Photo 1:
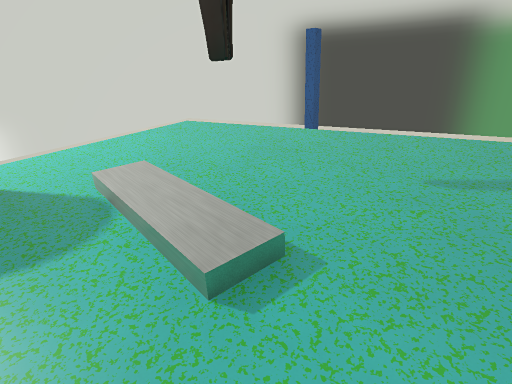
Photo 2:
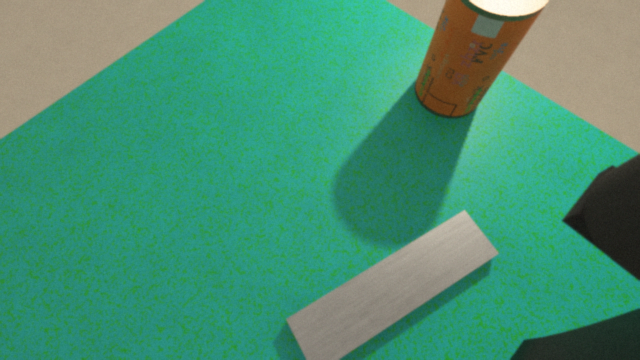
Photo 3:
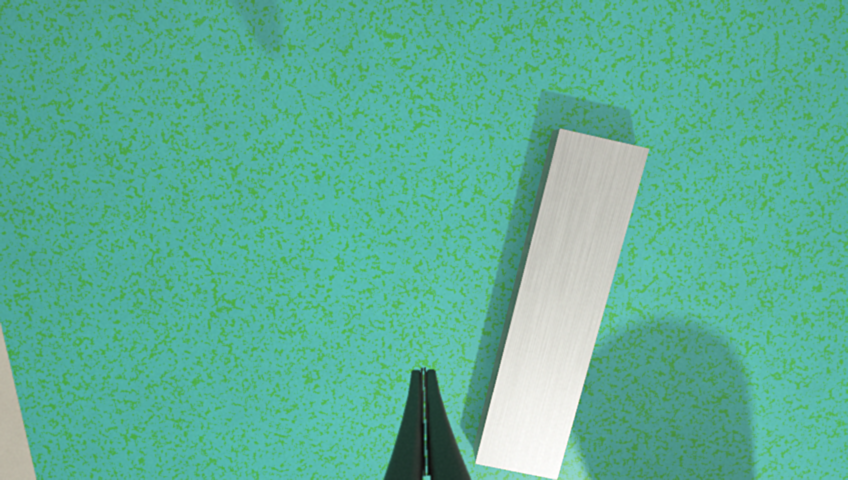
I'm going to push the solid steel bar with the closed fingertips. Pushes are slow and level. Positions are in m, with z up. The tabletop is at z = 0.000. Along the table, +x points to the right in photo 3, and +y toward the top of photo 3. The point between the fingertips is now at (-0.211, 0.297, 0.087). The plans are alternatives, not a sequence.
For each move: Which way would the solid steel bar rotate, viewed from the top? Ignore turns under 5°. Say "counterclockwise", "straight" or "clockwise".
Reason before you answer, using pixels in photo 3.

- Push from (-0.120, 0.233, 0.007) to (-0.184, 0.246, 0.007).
Center of mass: (554, 309)
Path: (598, 436) to (475, 412)
Looking along the push, its line passes 0.060 m left of the center of mass.
Pushing on the left turns it clockwise.
Answer: clockwise

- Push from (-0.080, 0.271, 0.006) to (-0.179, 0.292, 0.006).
Center of mass: (554, 309)
Path: (682, 364) to (486, 324)
Looking along the push, its line passes 0.014 m left of the center of mass.
Pushing on the left turns it clockwise.
Answer: clockwise

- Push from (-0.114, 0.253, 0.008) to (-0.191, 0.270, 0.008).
Center of mass: (554, 309)
Path: (613, 399) to (461, 368)
Looking along the push, its line passes 0.039 m left of the center of mass.
Pushing on the left turns it clockwise.
Answer: clockwise

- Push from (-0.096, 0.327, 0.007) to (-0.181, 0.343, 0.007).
Center of mass: (554, 309)
Path: (658, 254) to (484, 223)
Looking along the push, its line passes 0.036 m right of the center of mass.
Pushing on the right turns it counterclockwise.
Answer: counterclockwise

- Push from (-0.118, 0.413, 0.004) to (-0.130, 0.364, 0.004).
Center of mass: (554, 309)
Path: (622, 70) to (591, 177)
The line of the push goes through the center of mass.
That leaves almost no lever to turn it.
Answer: straight

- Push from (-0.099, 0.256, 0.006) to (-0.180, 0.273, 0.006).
Center of mass: (554, 309)
Path: (641, 392) to (484, 360)
Looking along the push, its line passes 0.033 m left of the center of mass.
Pushing on the left turns it clockwise.
Answer: clockwise
